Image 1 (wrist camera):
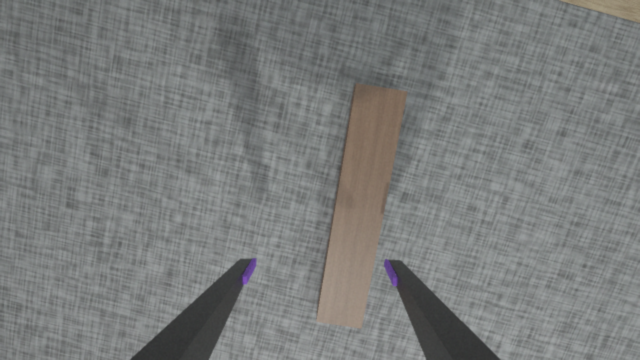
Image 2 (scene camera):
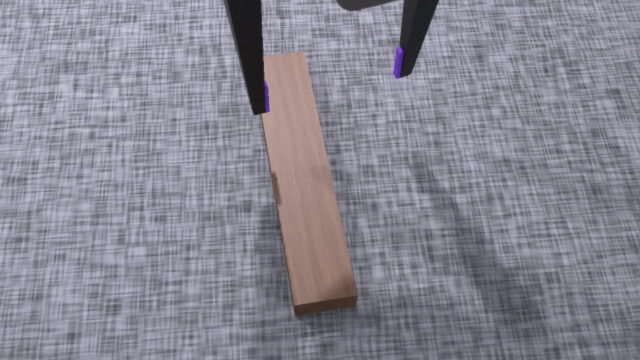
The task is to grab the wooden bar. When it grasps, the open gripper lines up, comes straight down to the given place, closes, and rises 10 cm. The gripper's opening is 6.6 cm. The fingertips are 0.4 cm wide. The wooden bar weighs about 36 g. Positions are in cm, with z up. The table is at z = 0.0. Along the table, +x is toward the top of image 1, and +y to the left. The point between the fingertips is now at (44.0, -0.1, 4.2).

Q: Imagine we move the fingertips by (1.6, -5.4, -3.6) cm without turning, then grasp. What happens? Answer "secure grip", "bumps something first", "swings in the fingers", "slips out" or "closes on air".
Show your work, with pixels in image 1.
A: Open fingertips: (354, 213) and (459, 214)
Their height above the table: 0.6 cm
Way in: a finger hits the wooden bar at (354, 218).
Answer: bumps something first

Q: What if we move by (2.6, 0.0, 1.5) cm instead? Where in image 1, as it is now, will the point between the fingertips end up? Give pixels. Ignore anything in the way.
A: (319, 222)

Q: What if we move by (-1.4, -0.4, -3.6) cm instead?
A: (326, 259)

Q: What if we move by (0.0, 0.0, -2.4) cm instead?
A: (320, 245)

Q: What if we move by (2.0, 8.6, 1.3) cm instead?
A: (136, 231)

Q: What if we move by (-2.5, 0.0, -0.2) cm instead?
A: (320, 304)

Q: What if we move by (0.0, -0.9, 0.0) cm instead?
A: (336, 262)

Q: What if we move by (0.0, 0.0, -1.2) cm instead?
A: (320, 252)
